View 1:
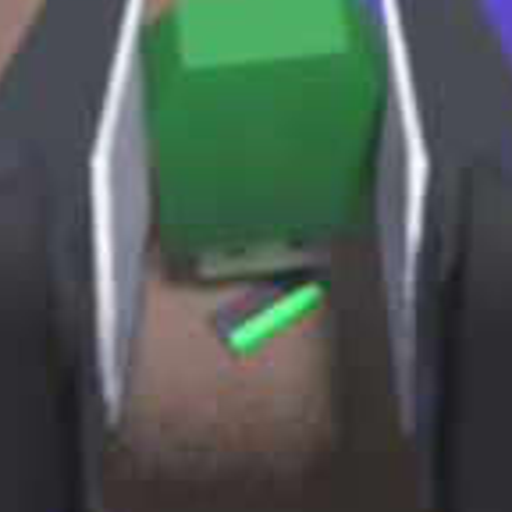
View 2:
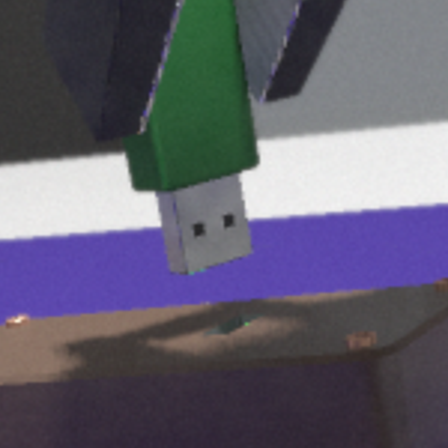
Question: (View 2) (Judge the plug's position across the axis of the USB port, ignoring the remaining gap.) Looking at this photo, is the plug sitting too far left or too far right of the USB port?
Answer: It's sitting too far left.
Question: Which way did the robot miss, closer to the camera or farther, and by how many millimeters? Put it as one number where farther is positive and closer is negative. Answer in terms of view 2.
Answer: +1 mm
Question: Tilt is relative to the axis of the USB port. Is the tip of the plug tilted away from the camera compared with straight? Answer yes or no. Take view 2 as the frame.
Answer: yes
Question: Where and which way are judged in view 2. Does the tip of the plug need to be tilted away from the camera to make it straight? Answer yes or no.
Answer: no
